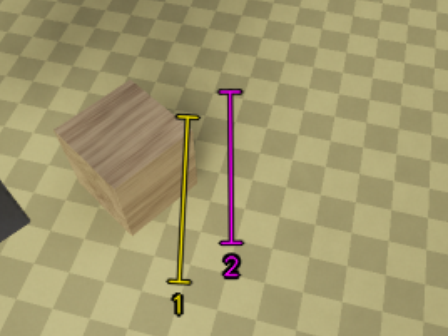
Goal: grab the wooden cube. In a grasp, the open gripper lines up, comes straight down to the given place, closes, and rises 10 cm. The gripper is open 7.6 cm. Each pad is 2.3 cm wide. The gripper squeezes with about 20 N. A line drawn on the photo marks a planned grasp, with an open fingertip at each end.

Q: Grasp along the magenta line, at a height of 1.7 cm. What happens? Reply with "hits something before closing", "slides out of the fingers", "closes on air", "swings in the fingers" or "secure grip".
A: closes on air
